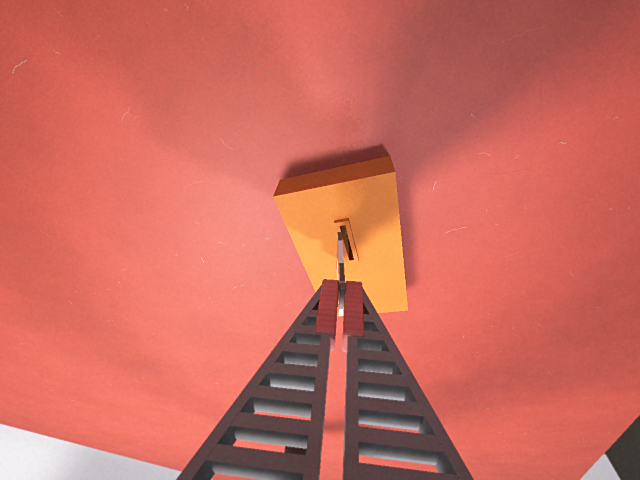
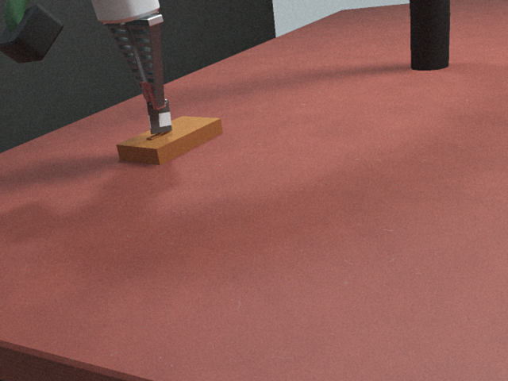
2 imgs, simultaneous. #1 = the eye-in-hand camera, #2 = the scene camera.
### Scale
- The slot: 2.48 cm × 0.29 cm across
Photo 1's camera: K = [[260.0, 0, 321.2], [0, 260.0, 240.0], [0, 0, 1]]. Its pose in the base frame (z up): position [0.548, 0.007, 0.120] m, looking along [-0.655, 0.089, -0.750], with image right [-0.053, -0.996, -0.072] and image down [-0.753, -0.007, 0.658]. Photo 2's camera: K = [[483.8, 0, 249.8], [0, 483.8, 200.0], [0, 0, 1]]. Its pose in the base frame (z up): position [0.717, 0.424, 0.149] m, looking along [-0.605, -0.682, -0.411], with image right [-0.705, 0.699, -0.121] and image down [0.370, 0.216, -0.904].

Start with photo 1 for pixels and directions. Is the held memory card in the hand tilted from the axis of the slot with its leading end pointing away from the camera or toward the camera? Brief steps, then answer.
If it were straight, the held memory card would be seen about 43° from end-on
It's seen about 50° from end-on
Its back end leans 50 - 43 = 7° away from the camera, so its leading end points toward the camera
Answer: toward
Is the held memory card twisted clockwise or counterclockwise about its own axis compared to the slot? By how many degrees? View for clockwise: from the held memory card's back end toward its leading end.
clockwise, 14°
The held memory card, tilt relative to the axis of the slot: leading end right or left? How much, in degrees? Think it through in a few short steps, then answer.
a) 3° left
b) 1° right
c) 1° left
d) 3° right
Leading end at [338, 247]
30 mm back along its center line: [341, 299]
If it were straight, that would be at [337, 294]
The difference has a component of 4.2 px right
At about 2.29 px/mm, that's 4.2 / 2.29 = 1.8 mm
Its back end leans asin(1.8 / 30) = 3° that way, so its leading end points left
Answer: a
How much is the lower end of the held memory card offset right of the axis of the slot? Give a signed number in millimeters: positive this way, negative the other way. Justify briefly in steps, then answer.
Leading end at [338, 247], slot at [347, 243]
Gap along the axis ≈ 1.6 mm
Pushed straight in, it lands at [339, 245]
Its miss has a component of 8.2 px left
Scale that way ≈ 1.92 px/mm
Offset = 8.2 / 1.92 = 4.3 mm
Answer: -4.3
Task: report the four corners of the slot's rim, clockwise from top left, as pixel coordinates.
[339, 225], [345, 225], [354, 260], [349, 260]
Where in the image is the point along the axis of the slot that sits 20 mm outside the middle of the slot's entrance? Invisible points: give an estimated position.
[347, 272]
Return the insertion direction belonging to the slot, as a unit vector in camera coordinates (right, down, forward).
[0.07, -0.66, 0.75]
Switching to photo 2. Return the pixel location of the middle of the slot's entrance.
[158, 133]
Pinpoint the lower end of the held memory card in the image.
[161, 132]
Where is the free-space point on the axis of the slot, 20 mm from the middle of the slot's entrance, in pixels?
[154, 114]
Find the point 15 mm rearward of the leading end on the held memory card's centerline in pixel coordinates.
[159, 117]
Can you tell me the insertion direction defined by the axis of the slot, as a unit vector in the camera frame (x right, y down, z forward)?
[0.12, 0.90, 0.41]
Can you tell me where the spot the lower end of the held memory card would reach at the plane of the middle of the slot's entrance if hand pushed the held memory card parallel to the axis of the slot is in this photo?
[162, 133]
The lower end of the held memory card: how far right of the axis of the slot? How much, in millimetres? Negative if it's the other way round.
+3.3
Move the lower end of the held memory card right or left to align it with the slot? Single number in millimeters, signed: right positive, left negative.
-3.3
